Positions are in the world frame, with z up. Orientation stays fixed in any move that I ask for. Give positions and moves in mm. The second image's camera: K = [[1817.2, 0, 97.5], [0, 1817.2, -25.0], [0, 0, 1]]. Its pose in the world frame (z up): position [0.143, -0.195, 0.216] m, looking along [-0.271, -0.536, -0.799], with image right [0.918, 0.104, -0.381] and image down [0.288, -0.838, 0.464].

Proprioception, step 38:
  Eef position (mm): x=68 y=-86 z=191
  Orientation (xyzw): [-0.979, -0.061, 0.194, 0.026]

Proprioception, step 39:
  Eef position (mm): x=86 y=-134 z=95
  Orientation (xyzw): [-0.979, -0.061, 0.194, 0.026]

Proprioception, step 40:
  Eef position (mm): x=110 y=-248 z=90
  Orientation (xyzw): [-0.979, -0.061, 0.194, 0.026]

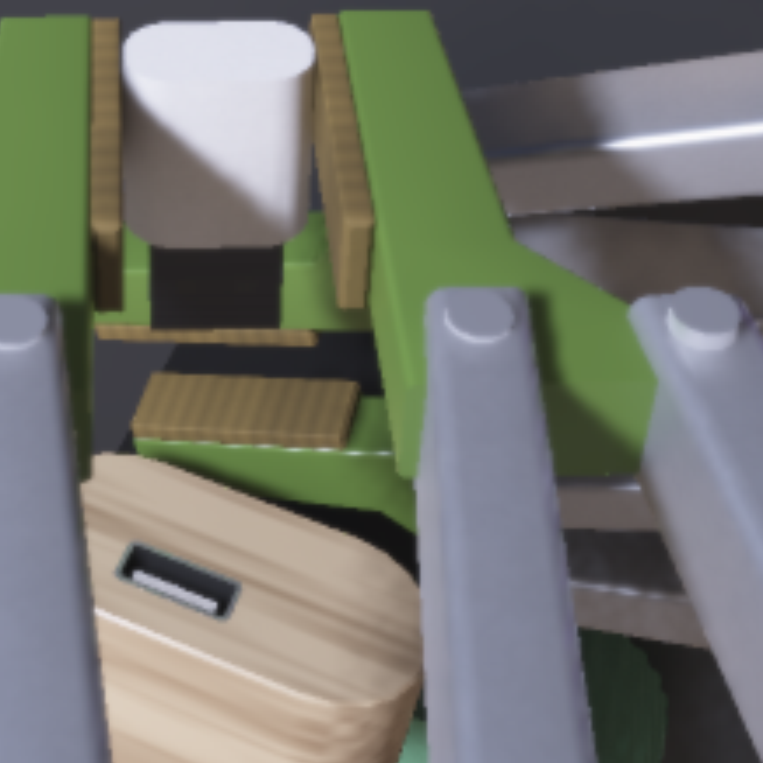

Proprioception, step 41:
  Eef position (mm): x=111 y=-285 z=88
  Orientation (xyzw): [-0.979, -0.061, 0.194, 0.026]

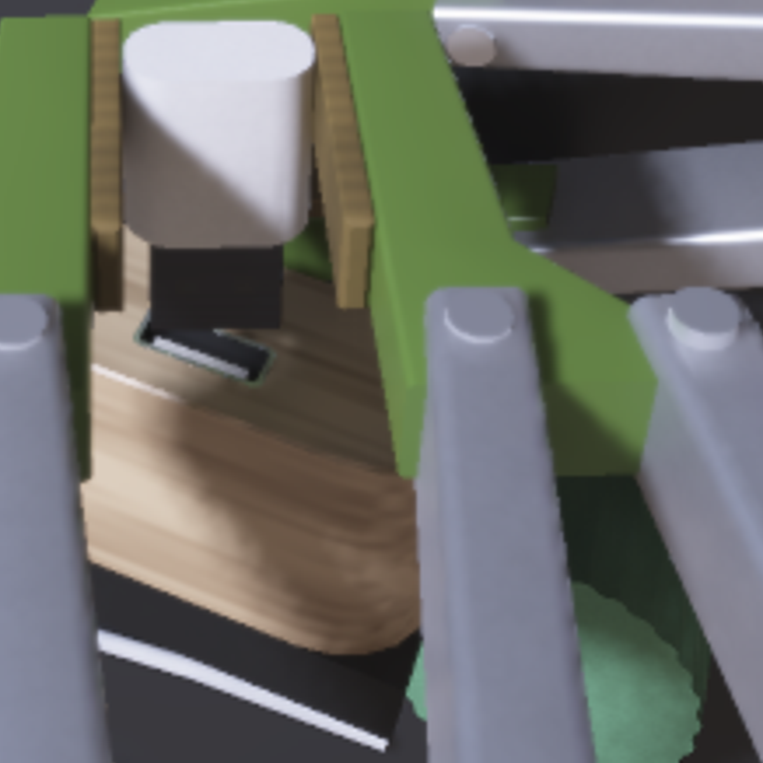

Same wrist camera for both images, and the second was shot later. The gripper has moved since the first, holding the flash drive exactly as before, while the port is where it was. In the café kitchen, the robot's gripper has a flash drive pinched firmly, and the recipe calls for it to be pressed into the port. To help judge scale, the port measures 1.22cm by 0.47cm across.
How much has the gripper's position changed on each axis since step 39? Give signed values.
x=25 y=-151 z=-7

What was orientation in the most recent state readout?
[-0.979, -0.061, 0.194, 0.026]
